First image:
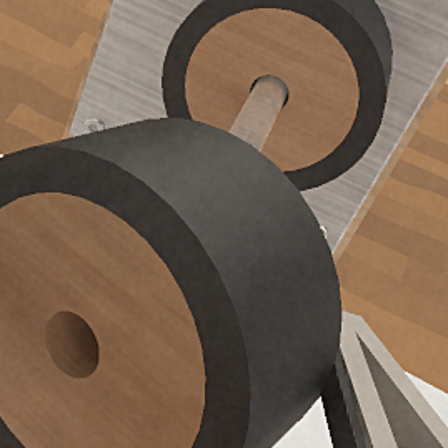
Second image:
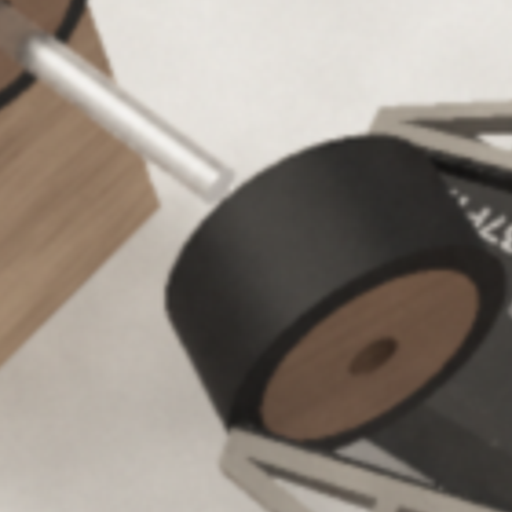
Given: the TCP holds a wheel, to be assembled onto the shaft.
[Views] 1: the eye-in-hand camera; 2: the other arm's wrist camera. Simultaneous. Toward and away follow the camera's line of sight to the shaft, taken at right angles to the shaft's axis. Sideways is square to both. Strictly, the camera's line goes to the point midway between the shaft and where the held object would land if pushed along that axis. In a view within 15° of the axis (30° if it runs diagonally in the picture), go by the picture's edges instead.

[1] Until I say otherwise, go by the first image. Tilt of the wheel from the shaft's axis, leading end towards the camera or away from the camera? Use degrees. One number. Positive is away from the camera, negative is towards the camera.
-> +4

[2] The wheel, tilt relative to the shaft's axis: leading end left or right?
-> right

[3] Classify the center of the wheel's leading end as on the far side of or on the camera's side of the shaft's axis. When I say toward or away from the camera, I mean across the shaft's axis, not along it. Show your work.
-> The first image: leading end at [184, 284], shaft at [205, 217]
The second image: leading end at [302, 237], shaft at [220, 186]
Let g be the gap along the axis, d the offset away from the first image's camera, and s the offset to the right in the first image
s ≈ 1.4 mm
In the first image it looks 8.3 mm out along the axis: 0.54 g + 0.84 d - 0.01 s = 8.3
In the second image it looks 13.2 mm out along the axis: 0.9 g + 0.41 d + 0.13 s = 13.2
Solving: g = 14.1 mm, d = 0.8 mm
So: far side

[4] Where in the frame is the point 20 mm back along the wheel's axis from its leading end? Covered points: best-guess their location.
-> [76, 342]

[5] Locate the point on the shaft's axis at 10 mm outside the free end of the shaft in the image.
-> [185, 256]

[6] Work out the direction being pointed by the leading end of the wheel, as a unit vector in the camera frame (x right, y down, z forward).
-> [0.58, -0.20, 0.79]

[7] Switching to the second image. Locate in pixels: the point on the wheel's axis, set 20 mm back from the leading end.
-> [370, 351]

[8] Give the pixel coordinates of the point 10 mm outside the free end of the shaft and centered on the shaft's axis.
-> [273, 226]

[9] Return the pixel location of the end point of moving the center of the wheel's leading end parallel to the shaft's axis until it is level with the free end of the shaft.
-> [227, 183]

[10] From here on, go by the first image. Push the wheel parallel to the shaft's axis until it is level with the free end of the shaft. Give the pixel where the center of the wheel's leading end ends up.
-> [212, 227]
